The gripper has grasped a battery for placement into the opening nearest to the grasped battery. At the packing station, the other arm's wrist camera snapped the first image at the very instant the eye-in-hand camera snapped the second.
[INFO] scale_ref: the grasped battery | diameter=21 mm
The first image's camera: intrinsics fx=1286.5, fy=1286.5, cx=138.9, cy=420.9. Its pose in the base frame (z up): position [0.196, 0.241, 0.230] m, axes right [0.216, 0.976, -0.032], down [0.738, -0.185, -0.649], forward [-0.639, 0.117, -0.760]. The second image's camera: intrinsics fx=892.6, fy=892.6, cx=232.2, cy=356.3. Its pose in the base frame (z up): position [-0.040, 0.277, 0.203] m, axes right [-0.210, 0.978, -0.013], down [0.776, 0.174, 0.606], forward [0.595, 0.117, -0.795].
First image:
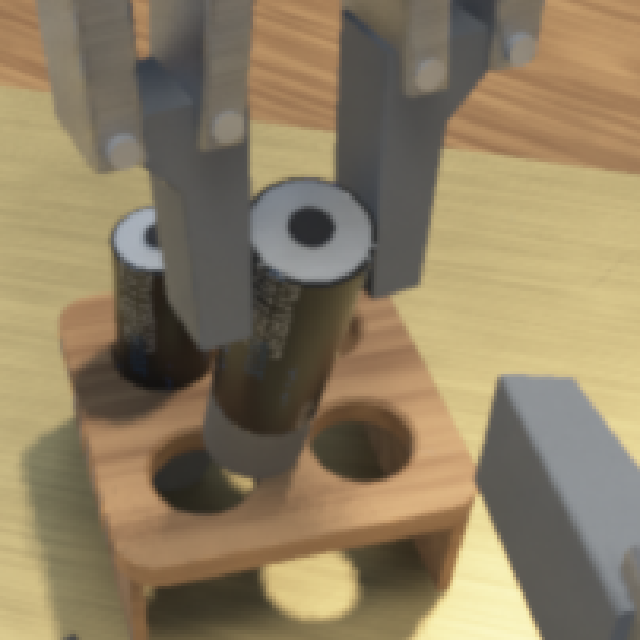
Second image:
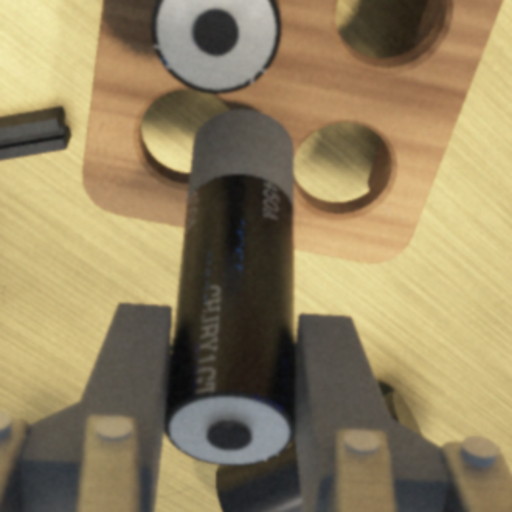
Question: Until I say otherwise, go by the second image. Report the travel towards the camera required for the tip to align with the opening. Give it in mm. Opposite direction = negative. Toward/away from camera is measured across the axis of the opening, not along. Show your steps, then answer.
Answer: The second image: tip at (243, 150), opening at (188, 140)
The first image: tip at (253, 433), opening at (202, 469)
Let g be the gap along the axis, d the offset away from the second image's camera, and s the offset to the right in the second image
s ≈ 11.5 mm
In the second image it looks 0.6 mm out along the axis: 0.41 g + 0.91 d - 0.07 s = 0.6
In the first image it looks 7.4 mm out along the axis: 0.62 g - 0.72 d + 0.3 s = 7.4
Solving: g = 5.4 mm, d = -0.9 mm
Final answer: -0.9

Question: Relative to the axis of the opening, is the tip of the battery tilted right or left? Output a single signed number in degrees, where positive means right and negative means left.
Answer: 0

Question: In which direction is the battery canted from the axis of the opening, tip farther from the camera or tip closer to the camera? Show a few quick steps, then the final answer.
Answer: If it were straight, the battery would be seen about 24° from end-on
It's seen about 38° from end-on
Its tail end leans 38 - 24 = 14° farther from the camera, so its tip points closer to the camera
Final answer: closer

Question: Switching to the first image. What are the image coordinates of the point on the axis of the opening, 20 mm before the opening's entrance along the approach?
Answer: (203, 404)

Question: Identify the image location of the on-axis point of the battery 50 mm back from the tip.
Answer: (290, 299)

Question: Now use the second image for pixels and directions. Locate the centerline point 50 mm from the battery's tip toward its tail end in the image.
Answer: (234, 335)

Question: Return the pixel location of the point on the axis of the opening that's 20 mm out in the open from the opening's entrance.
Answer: (183, 182)

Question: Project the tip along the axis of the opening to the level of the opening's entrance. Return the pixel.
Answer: (243, 140)

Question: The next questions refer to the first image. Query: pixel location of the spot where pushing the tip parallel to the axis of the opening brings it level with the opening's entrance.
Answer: (252, 449)
